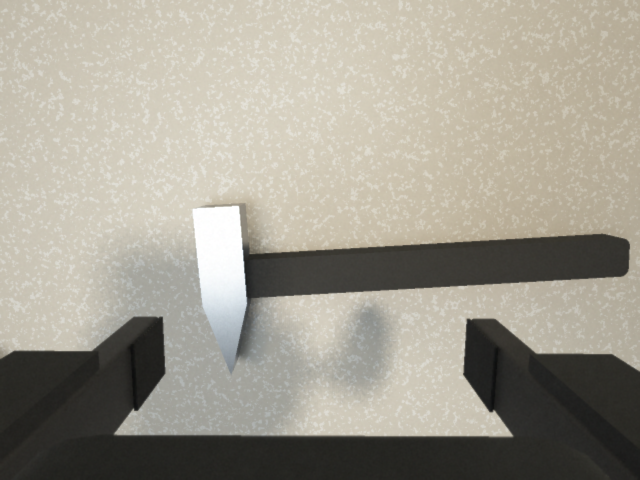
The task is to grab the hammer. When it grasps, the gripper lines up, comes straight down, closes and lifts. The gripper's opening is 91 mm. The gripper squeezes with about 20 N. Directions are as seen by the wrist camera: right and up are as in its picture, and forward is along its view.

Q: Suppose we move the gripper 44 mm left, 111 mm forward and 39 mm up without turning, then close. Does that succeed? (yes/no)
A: yes

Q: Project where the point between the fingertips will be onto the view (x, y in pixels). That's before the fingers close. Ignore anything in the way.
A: (236, 226)

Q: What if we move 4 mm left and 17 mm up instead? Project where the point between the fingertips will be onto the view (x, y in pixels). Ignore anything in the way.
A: (300, 290)

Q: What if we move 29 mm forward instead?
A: (315, 327)

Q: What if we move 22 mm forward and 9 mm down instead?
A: (315, 357)

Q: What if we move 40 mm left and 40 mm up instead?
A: (182, 213)
